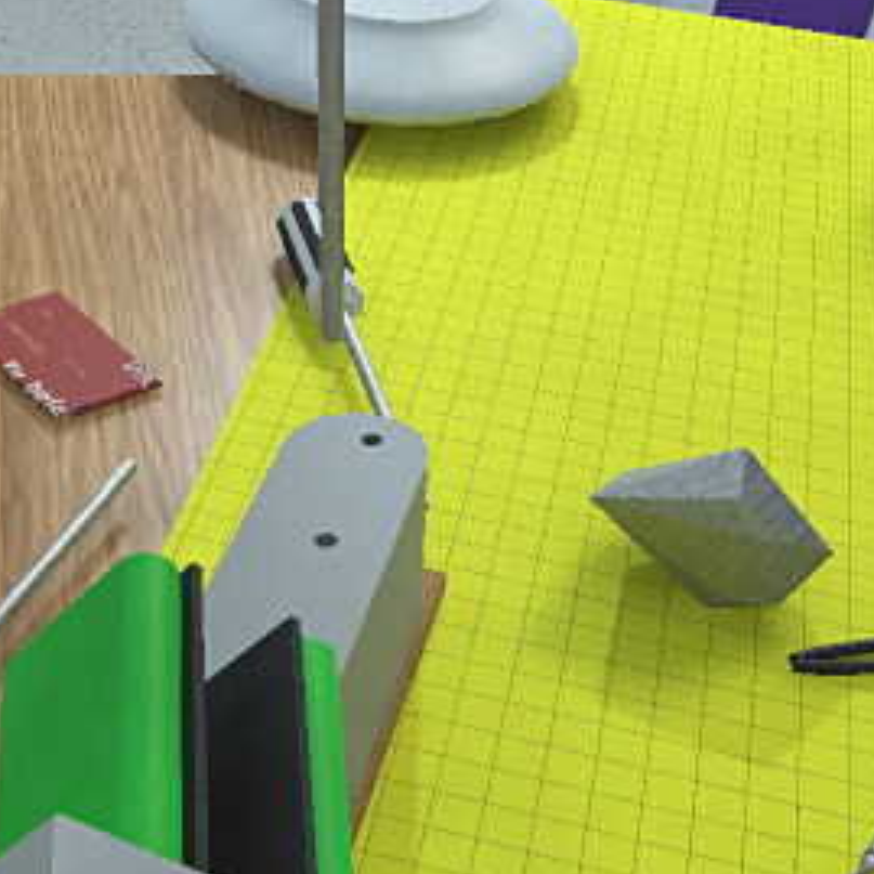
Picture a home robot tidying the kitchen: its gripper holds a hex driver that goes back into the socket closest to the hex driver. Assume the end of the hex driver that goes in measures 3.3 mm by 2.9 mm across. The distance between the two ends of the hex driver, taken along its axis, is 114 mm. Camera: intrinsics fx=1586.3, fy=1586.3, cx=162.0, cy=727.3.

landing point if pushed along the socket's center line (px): [334, 556]
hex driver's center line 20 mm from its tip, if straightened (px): [332, 202]
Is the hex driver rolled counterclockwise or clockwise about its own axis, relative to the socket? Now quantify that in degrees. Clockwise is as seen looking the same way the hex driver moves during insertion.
Hard to tell from this view: somewhere between 43 degrees clockwise and 16 degrees counterclockwise. A closer look or another angle would help.
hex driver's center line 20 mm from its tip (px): [332, 202]
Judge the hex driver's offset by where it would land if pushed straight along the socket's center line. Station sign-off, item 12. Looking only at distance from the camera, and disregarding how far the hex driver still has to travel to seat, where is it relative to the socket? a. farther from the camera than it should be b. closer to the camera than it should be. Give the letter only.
b
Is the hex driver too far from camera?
No
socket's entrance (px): [325, 540]
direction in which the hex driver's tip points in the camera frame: [0.08, 0.72, 0.69]
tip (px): [332, 339]
